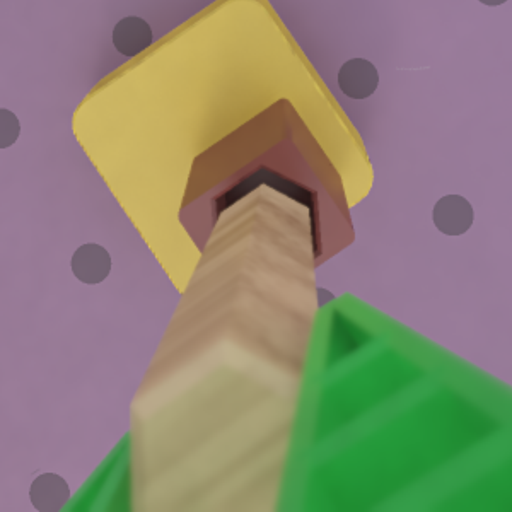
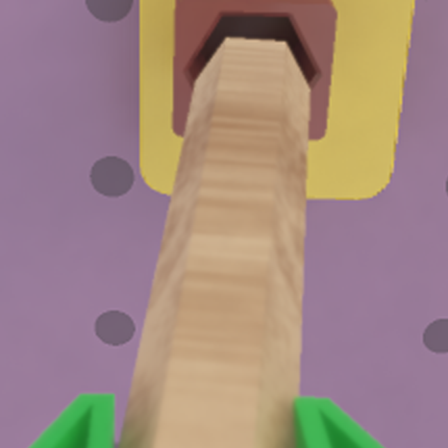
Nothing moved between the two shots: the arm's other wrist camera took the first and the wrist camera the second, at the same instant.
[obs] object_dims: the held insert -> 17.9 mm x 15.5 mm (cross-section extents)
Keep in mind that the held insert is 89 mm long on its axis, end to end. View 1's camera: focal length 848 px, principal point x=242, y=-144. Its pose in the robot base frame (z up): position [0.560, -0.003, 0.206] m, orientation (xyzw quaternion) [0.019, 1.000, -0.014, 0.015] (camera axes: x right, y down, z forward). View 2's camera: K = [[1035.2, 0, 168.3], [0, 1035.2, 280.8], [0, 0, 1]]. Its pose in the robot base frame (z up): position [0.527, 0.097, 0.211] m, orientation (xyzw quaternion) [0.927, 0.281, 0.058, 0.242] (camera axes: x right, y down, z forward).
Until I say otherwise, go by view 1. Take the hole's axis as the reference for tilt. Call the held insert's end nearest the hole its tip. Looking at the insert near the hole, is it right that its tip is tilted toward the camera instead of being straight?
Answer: No
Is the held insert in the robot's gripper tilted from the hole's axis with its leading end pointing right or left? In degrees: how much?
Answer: 2 deg right
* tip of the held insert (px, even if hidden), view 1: x=266, y=236
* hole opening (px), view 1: x=266, y=226
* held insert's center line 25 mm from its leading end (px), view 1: x=261, y=270
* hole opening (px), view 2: x=252, y=73
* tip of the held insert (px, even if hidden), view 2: x=253, y=81
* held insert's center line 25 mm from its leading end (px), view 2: x=242, y=168
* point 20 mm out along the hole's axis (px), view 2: x=258, y=115
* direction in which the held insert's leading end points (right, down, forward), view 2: [0.12, -0.63, 0.77]
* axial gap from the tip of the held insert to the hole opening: 4.5 mm
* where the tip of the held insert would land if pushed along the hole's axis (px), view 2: x=251, y=73
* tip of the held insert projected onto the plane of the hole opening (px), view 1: x=266, y=225
